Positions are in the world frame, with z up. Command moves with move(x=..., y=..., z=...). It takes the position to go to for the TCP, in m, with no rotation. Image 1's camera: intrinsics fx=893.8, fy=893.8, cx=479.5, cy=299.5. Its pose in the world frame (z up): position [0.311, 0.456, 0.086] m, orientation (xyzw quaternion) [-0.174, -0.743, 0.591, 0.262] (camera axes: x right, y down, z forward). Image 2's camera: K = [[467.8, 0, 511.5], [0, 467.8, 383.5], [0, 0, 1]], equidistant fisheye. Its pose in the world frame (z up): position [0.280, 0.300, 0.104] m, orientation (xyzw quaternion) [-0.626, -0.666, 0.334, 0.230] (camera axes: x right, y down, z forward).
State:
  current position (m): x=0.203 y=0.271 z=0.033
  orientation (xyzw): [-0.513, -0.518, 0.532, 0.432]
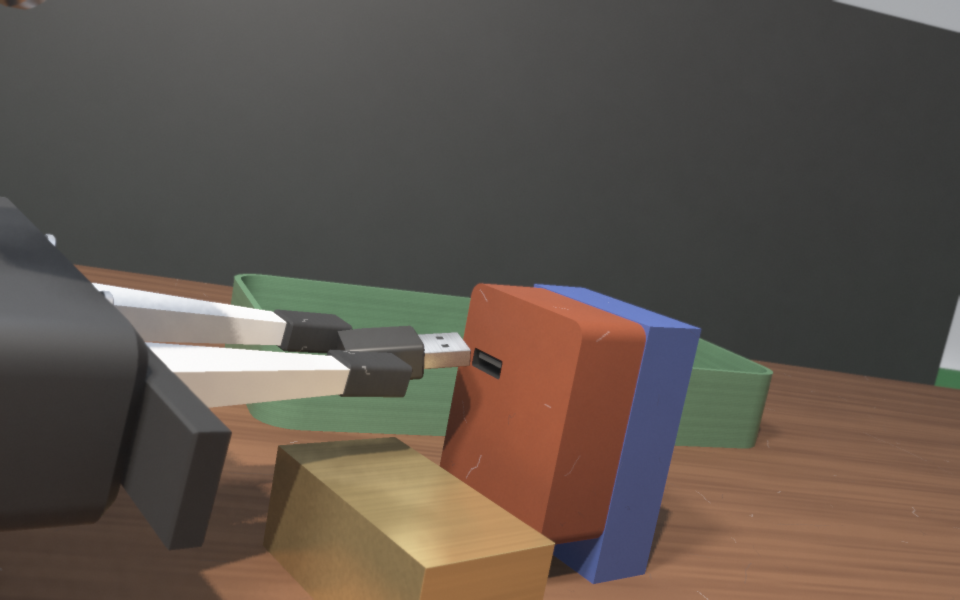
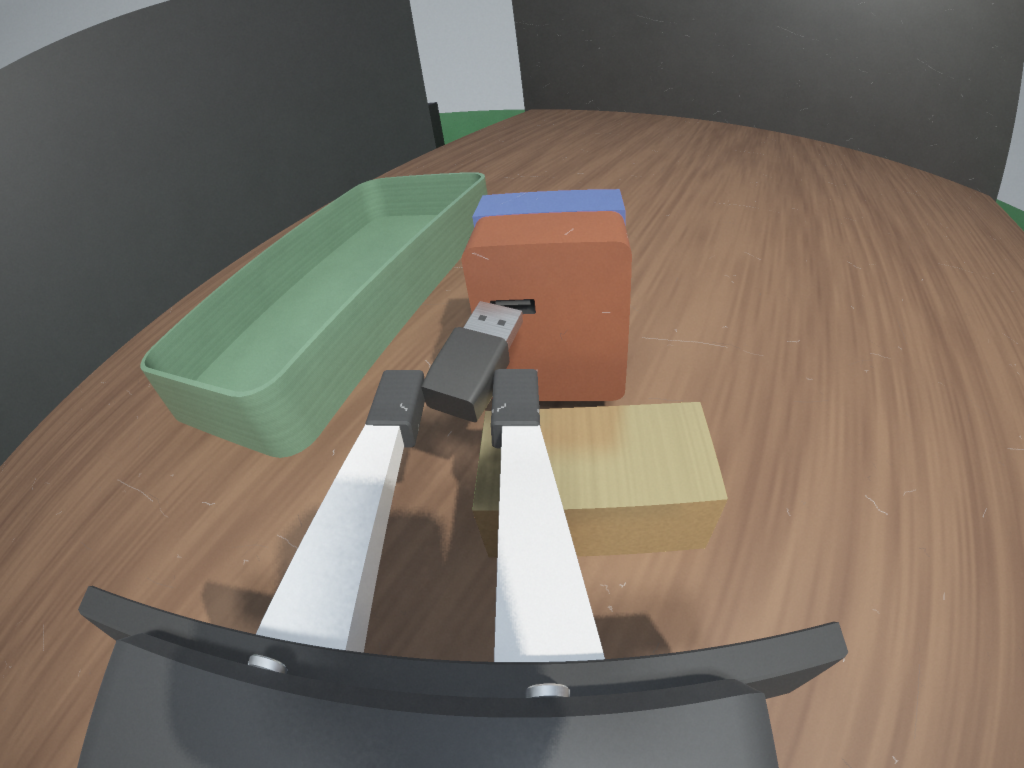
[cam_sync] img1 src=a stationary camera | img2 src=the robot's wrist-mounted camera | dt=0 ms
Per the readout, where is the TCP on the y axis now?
0.271 m
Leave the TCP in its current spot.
move(x=0.203, y=0.271, z=0.033)
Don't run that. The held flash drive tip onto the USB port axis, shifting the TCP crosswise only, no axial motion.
move(x=0.203, y=0.273, z=0.030)
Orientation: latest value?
[-0.513, -0.518, 0.532, 0.432]
